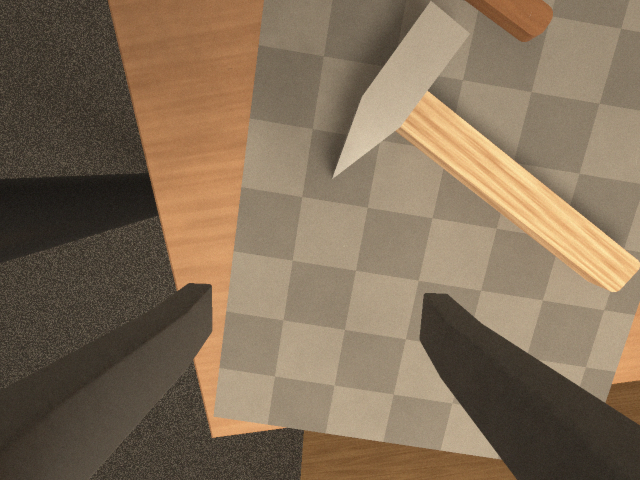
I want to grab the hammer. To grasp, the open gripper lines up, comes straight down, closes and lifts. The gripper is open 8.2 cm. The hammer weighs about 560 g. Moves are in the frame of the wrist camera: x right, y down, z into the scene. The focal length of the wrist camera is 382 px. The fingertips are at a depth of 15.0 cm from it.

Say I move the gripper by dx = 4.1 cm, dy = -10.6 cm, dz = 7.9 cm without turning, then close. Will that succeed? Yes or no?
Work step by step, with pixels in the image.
Open fingertips: (318, 108) and (455, 114)
Their height above the table: 1.5 cm
Way in: a finger hits the hammer at (456, 129).
Answer: No
